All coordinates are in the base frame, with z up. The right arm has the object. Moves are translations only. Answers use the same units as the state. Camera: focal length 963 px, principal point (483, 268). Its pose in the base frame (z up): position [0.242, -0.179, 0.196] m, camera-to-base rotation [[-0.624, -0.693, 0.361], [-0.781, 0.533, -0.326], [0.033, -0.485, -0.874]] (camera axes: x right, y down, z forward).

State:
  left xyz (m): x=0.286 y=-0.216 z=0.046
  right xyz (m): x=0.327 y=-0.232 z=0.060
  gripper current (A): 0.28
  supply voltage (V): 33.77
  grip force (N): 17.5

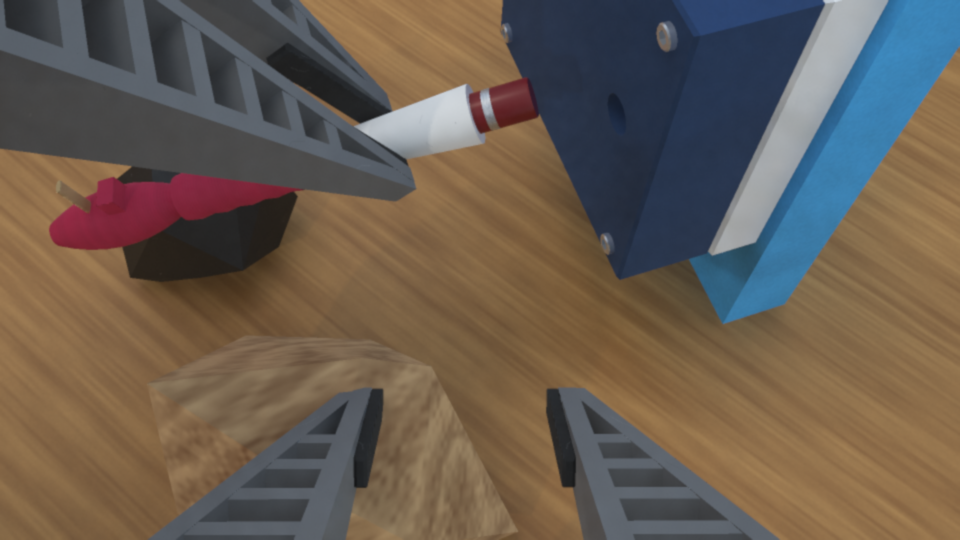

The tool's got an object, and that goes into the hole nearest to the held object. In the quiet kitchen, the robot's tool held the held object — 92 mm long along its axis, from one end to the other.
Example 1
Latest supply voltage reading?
33.77 V

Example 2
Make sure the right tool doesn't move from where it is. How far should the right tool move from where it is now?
x=0.000 y=0.000 z=0.000
